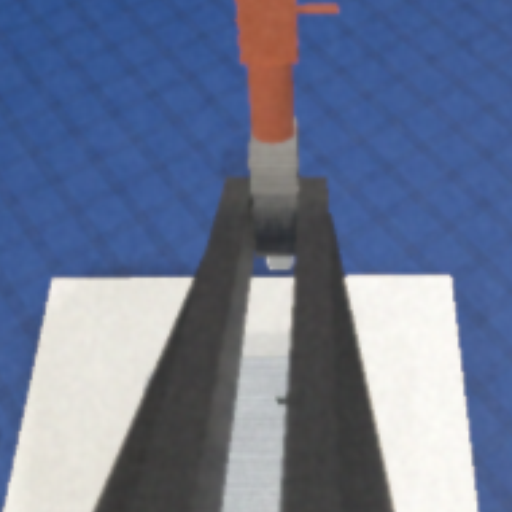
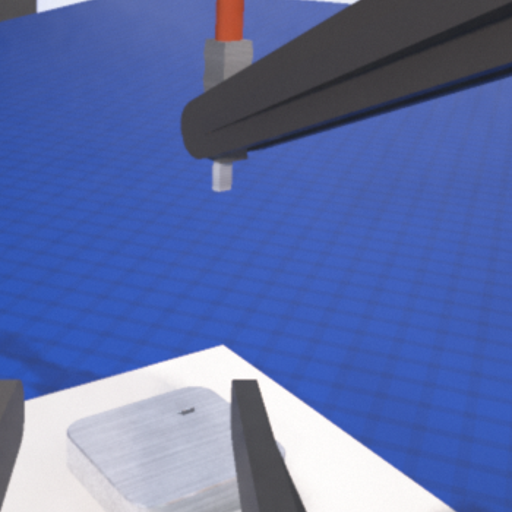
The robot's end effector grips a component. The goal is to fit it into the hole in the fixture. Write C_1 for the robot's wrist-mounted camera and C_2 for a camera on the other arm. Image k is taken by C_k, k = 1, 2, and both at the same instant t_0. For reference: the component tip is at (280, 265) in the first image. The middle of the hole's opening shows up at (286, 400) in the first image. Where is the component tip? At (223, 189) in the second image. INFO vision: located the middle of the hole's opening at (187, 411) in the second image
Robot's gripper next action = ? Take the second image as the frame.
Swing the component's rear end 2° right and 2° toward the camera, pivoting on its tip. Shift the component 4.3 mm left and 4.9 mm away from the camera. Then guide it straight in.
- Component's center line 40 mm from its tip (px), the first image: (269, 65)
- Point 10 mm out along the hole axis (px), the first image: (284, 374)
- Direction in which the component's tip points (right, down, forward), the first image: [0.00, 0.73, 0.69]
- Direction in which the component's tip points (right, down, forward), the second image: [-0.01, 0.91, 0.41]
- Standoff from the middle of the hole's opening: 54.7 mm
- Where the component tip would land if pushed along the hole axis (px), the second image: (205, 424)
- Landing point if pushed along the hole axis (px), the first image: (288, 432)
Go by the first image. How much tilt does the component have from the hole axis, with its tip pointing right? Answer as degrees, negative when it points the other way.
0
